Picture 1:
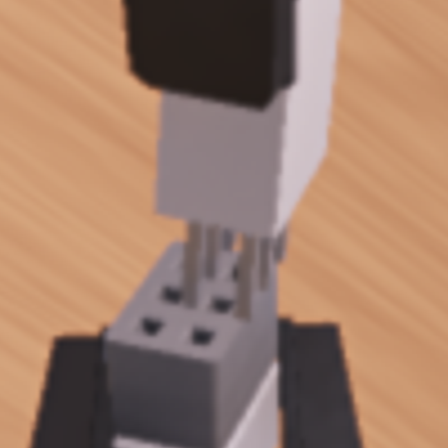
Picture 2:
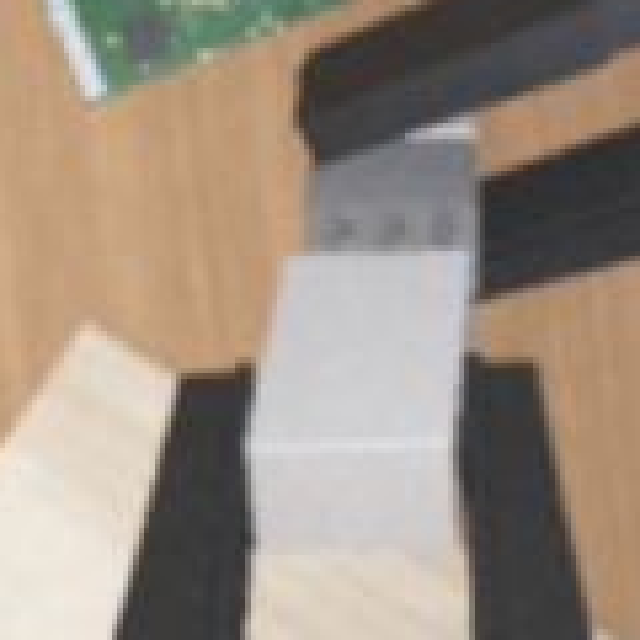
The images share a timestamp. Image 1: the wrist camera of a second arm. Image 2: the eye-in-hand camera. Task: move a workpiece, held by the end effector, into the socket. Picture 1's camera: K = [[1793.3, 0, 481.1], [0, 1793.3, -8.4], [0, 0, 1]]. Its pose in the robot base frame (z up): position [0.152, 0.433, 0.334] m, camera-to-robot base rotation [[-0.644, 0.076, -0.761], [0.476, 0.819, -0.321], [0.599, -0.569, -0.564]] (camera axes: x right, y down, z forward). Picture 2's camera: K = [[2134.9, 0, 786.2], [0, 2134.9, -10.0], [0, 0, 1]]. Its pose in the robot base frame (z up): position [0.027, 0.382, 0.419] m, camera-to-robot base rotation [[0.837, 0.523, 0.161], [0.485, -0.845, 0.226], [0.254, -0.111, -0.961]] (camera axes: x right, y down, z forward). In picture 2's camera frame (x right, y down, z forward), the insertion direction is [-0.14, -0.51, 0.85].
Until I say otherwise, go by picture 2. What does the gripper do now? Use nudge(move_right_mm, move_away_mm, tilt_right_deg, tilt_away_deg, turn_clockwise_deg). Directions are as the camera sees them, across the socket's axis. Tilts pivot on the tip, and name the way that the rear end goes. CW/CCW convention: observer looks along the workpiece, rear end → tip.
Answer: nudge(0.0, 4.2, 4, 3, 3)
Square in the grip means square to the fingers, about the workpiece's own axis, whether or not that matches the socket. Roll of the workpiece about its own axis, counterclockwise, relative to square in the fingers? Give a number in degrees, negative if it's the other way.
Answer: 3
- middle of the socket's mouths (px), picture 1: (194, 297)
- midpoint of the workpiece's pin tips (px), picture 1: (235, 280)
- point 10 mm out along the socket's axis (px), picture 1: (192, 210)
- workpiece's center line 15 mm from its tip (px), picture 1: (246, 142)
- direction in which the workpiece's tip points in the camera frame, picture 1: [-0.12, 0.90, 0.41]
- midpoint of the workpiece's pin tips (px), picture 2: (392, 237)
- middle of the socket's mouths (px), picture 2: (392, 252)
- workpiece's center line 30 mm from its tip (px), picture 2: (362, 439)
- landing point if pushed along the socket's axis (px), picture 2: (392, 218)
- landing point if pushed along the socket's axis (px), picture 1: (235, 306)
